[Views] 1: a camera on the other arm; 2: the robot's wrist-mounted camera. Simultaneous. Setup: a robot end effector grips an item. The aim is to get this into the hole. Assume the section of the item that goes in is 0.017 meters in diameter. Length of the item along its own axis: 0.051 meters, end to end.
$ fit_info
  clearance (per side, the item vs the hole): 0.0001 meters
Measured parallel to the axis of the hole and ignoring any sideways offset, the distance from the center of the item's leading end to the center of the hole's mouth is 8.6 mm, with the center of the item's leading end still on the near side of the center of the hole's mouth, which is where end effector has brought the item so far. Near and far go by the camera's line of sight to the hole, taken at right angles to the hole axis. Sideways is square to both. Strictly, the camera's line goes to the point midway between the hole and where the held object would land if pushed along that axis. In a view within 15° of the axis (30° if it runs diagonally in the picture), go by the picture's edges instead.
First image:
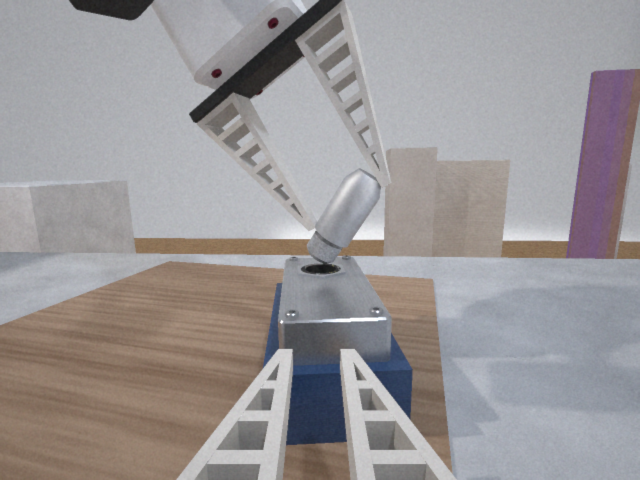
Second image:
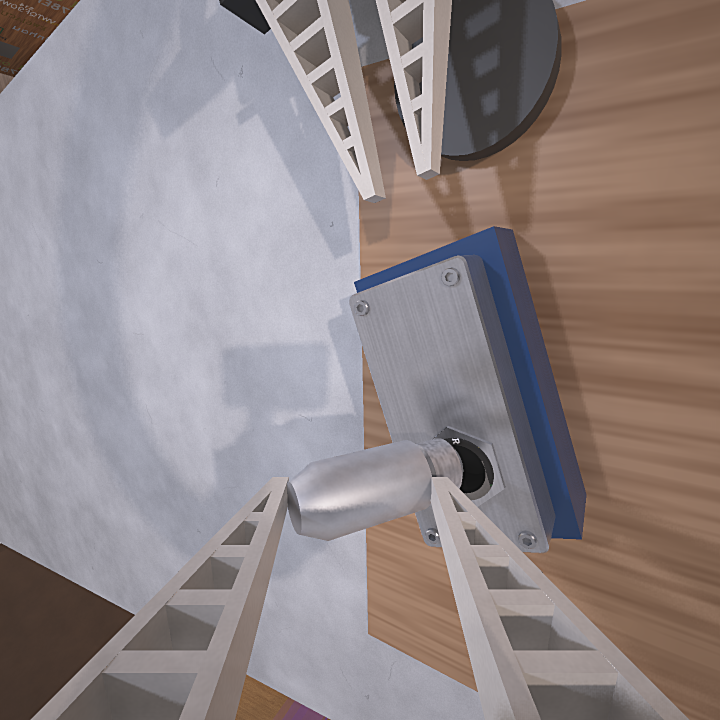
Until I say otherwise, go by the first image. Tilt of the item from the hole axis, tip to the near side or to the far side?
Far side
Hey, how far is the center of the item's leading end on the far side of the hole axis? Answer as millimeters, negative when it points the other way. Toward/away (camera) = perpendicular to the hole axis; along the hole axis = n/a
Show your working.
The first image: tip at [318, 256], hole at [320, 268]
The second image: tip at [450, 463], hole at [459, 469]
Let g be the gap along the axis, d the offset away from the first image's camera, and s the offset to the right in the first image
s ≈ -1.3 mm
In the first image it looks 6.6 mm out along the axis: 0.96 g + 0.28 d = 6.6
In the second image it looks -3.1 mm across the axis (right is positive): 0.67 d - 0.74 s = -3.1
Solving: g = 8.6 mm, d = -6.1 mm
Answer: -6.1
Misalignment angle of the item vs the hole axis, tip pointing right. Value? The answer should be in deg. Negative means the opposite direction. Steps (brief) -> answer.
Tip at [318, 256]
50 mm back along its center line: [369, 176]
If it were straight, that would be at [316, 161]
The difference has a component of 51.4 px right
At about 2.0 px/mm, that's 51.4 / 2.0 = 25.7 mm
Its back end leans asin(25.7 / 50) = 31° that way, so its tip points left
Answer: -31
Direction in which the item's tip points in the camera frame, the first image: [-0.50, 0.79, 0.34]
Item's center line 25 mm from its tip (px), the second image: [380, 483]
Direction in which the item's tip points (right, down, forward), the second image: [0.90, -0.11, 0.43]
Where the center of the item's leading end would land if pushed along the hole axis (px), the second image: [459, 452]
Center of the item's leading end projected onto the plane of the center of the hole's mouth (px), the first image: [318, 271]
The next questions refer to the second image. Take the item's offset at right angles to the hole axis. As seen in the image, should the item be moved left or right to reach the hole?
Right
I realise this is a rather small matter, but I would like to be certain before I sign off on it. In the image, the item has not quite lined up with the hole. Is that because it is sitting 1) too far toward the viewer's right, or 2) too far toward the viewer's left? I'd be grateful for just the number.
2
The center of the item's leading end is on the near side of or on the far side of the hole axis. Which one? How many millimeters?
5.3 mm to the near side
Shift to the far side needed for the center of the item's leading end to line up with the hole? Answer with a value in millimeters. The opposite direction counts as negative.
5.3
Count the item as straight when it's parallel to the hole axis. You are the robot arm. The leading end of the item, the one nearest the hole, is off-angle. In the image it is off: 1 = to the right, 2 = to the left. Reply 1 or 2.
1
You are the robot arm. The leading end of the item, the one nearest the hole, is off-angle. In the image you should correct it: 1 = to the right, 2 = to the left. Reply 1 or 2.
2
